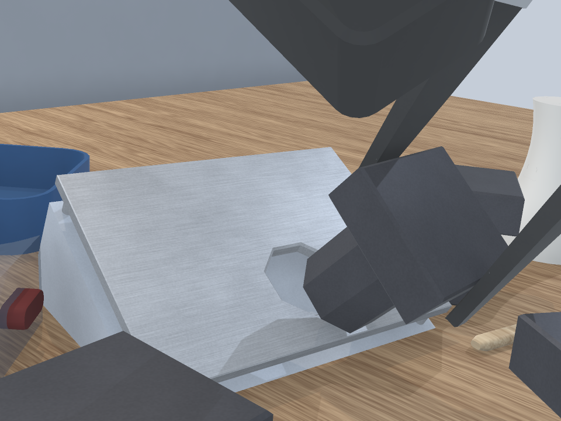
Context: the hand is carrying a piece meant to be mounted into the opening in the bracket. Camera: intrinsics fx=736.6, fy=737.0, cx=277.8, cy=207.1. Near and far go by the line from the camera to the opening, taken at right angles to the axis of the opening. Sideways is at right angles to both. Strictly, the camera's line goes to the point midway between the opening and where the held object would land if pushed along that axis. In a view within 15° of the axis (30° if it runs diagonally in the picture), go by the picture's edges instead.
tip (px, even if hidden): (337, 292)
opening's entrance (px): (308, 277)
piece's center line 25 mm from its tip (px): (377, 263)
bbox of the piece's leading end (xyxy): [304, 256, 369, 329]
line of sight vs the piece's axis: 47 deg
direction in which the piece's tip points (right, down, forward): [-0.54, 0.50, 0.68]
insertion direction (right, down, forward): [-0.35, 0.69, 0.64]
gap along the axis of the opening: 9.5 mm
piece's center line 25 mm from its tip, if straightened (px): (364, 250)
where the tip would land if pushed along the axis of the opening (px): (328, 306)

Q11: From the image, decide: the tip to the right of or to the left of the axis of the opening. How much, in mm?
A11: 13.3 mm right

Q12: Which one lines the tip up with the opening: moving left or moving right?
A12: left

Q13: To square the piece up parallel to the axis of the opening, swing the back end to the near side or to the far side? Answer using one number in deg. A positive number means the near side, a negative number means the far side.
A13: -3

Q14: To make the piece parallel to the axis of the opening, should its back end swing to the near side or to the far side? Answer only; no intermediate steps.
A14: far side

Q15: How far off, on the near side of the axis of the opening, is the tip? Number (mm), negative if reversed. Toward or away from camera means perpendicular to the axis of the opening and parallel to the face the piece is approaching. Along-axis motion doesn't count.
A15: 8.3

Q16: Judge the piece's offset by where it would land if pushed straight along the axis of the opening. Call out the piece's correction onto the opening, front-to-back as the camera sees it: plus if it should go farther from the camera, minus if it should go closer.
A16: +8.3 mm
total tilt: 15 deg
